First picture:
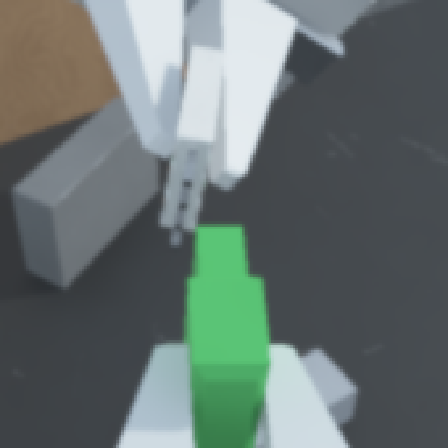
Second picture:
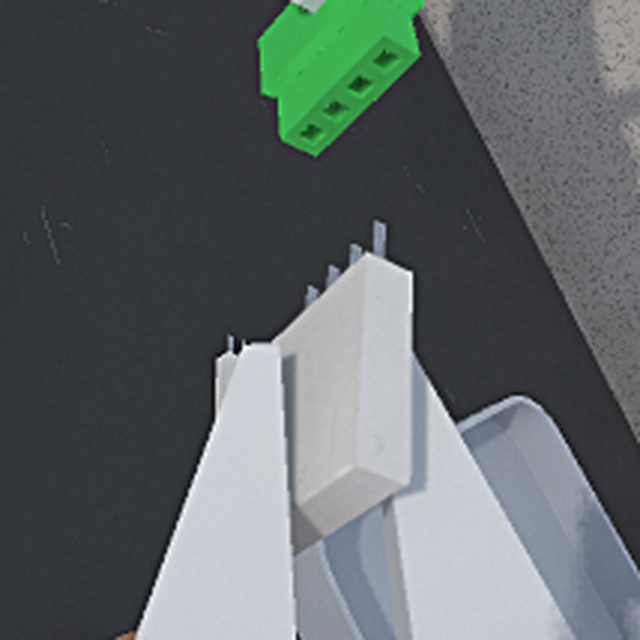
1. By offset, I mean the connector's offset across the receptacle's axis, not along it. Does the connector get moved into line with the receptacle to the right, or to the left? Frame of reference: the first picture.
right
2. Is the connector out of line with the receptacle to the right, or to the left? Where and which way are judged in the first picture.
left
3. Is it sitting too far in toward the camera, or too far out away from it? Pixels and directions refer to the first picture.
Too far out away from it
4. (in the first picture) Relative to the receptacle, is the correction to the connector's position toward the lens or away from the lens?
Toward the lens
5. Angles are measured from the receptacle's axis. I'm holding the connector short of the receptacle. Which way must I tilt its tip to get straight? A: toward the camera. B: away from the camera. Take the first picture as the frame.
B
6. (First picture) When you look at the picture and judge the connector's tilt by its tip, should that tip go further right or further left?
The tip should go further right.
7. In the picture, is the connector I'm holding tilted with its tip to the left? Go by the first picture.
Yes
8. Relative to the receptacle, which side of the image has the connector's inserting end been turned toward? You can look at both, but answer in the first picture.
Left
